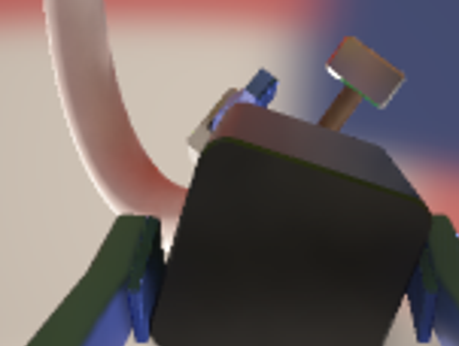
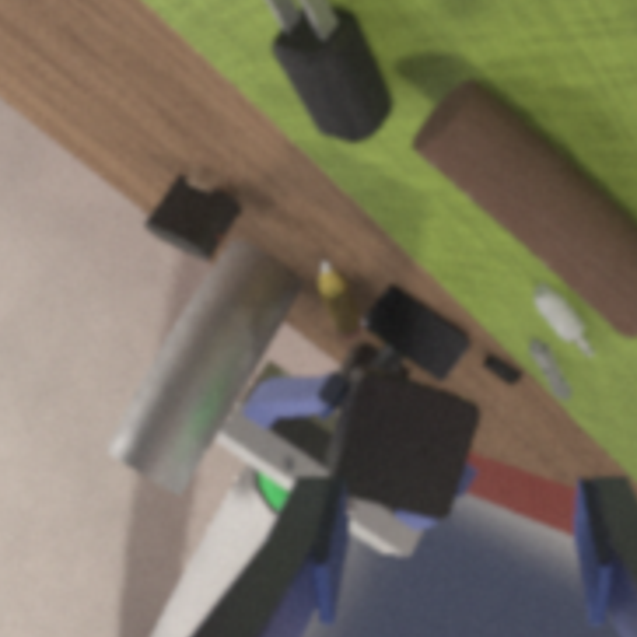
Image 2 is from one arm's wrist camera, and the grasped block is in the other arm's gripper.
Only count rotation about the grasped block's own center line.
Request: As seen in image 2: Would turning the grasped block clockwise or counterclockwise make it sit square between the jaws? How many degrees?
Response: clockwise, 19°

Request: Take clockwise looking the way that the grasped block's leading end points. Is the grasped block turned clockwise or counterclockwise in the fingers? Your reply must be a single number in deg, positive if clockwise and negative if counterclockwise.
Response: 19
